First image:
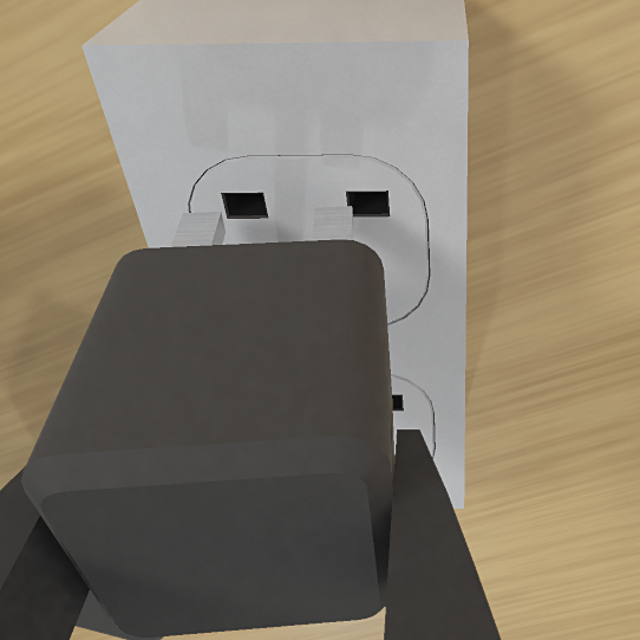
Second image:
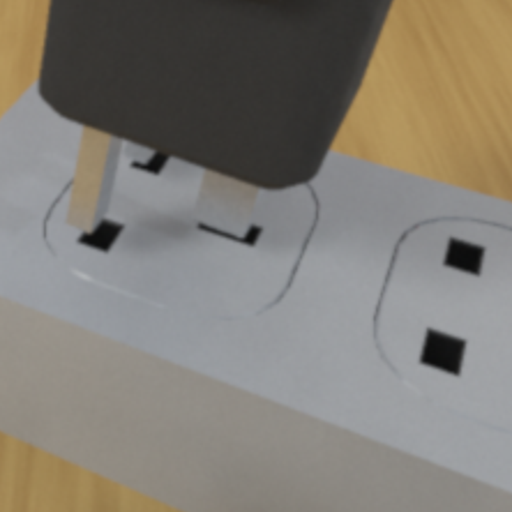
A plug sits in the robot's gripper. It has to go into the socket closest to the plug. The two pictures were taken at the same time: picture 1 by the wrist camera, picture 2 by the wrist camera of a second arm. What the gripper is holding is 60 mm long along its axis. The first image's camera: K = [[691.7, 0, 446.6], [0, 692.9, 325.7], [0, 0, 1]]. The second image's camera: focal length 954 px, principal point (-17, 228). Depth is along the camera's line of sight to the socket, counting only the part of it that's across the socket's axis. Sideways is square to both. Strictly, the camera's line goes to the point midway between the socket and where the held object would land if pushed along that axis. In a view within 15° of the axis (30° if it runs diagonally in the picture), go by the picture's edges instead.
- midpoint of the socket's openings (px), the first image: (313, 250)
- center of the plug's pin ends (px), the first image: (278, 262)
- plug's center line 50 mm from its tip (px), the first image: (242, 495)
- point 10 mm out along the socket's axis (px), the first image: (305, 280)
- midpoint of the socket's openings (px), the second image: (183, 213)
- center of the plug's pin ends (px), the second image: (172, 206)
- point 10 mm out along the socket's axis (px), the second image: (193, 162)
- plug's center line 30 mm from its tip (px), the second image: (221, 23)
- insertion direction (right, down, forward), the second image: [-0.02, 0.76, 0.65]
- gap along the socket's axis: 5 mm
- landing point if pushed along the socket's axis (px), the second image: (168, 231)
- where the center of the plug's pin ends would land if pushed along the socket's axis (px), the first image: (283, 247)

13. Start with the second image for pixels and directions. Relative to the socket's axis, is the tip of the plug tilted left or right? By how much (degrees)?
left, 3 degrees

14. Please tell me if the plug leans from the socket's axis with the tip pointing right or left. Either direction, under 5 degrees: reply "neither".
neither

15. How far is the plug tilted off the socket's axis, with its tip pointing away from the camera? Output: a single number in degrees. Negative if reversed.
-4

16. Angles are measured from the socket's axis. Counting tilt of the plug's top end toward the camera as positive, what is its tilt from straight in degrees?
-4°

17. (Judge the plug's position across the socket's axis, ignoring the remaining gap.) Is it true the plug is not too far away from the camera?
Yes

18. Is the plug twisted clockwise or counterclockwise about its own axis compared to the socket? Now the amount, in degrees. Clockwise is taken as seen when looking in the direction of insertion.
clockwise, 1 degree

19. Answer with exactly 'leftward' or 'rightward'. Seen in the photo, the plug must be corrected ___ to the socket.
rightward
